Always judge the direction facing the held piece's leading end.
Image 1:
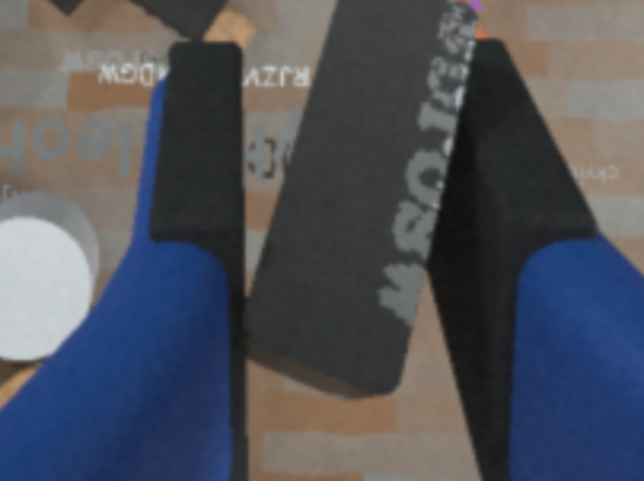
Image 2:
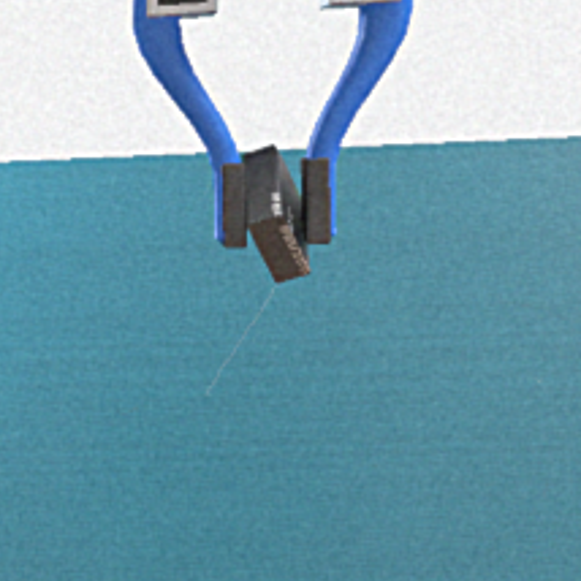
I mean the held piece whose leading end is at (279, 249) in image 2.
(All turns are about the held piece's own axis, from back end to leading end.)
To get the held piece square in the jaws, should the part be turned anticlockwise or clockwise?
Clockwise
